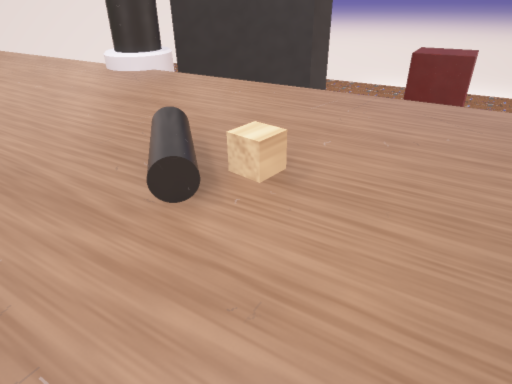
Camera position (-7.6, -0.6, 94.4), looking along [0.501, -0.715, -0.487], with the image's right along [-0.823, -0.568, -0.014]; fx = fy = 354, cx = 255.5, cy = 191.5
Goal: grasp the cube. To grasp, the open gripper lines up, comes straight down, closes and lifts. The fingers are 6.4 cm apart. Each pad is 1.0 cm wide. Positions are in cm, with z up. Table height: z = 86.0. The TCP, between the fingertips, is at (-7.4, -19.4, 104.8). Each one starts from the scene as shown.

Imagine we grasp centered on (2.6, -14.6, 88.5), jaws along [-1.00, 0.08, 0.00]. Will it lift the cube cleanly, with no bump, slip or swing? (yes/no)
no

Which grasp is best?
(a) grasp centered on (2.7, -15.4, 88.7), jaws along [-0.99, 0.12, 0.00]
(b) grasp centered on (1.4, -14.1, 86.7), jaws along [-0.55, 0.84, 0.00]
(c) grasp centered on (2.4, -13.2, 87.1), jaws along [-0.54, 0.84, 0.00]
(b)

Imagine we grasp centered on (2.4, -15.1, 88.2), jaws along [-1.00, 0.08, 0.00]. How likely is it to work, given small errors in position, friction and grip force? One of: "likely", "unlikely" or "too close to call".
too close to call

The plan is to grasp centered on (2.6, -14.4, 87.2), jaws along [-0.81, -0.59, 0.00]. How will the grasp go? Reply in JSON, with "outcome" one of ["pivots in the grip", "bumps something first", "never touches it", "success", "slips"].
{"outcome": "bumps something first"}
